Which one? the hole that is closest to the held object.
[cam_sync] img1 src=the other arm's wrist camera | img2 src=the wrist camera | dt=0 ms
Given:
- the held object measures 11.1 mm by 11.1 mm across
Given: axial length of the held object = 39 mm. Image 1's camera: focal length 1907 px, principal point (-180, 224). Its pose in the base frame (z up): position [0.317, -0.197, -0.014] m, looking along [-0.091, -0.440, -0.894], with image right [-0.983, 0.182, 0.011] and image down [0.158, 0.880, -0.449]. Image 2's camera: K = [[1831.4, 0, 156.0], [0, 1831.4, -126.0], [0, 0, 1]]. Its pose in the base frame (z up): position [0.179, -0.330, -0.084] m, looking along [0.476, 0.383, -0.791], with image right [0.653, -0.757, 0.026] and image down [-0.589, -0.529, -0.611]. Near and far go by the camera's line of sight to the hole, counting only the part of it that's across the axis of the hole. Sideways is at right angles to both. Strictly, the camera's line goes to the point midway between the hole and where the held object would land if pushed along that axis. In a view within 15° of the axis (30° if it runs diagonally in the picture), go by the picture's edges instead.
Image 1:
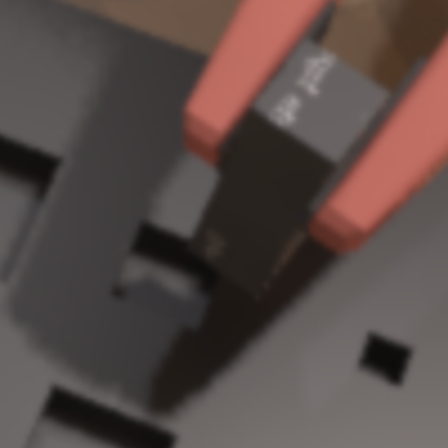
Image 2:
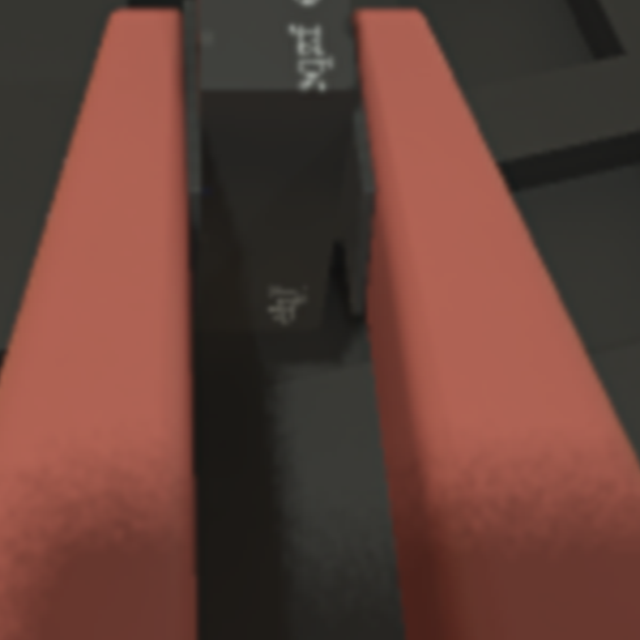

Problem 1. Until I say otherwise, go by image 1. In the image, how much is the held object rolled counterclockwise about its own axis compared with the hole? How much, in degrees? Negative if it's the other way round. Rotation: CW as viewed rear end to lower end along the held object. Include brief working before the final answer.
Across its lower end, its midline runs from (209, 217) to (281, 266)
Matched to the hole, that would run from (205, 225) to (286, 258)
So it's rolled about 15° clockwise
Answer: -15
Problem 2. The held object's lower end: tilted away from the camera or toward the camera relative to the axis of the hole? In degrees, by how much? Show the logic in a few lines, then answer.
If it were straight, the held object would be seen about 29° from end-on
It's seen about 27° from end-on
Its rear end leans 29 - 27 = 2° toward the camera, so its lower end points away from the camera
Answer: 2° away
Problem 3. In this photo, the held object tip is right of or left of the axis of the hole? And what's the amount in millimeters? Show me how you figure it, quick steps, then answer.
Lower end at (245, 241), hole at (169, 273)
Gap along the axis ≈ 14.1 mm
Pushed straight in, it lands at (223, 287)
Its miss has a component of 54.8 px right
Scale that way ≈ 7.49 px/mm
Offset = 54.8 / 7.49 = 7.3 mm
Answer: 7.3 mm right
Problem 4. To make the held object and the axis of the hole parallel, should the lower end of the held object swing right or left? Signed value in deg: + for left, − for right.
-1
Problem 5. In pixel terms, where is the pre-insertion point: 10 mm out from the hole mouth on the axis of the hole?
(183, 241)
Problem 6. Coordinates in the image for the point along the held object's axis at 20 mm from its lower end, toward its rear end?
(281, 174)
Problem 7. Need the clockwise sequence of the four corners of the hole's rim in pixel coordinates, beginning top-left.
(142, 219), (229, 253), (198, 330), (110, 294)
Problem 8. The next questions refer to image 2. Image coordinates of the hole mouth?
(313, 309)
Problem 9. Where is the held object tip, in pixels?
(253, 272)
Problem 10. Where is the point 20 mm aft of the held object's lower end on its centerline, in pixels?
(263, 157)
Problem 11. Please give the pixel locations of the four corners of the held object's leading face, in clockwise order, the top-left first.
(190, 216), (312, 216), (319, 330), (192, 330)
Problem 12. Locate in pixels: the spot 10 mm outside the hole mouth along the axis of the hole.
(324, 263)
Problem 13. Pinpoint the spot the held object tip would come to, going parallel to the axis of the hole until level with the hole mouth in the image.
(243, 337)
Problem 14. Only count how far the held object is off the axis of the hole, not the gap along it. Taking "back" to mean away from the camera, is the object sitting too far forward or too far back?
too far forward
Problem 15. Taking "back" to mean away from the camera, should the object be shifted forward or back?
back
